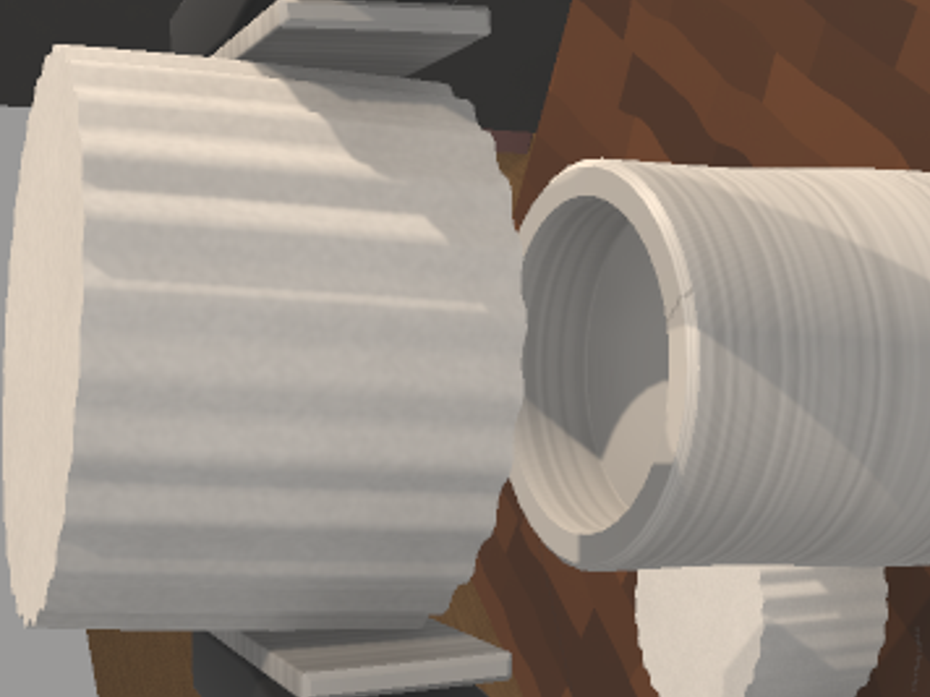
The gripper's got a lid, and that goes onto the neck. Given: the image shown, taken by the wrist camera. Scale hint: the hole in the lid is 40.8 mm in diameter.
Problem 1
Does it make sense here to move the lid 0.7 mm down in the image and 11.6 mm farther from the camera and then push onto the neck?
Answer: Not yet. Tilt the lid's tail end 2.5° down in the image, pivoting on its leading end. Then make that move, and slide it straight on.
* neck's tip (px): [578, 365]
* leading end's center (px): [402, 355]
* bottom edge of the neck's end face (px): [574, 561]
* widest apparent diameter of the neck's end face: 397 px
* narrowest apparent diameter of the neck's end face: 191 px
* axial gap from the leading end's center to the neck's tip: 23.1 mm
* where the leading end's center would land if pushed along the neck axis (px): [642, 357]
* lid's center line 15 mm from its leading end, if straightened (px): [224, 353]
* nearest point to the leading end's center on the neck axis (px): [353, 363]
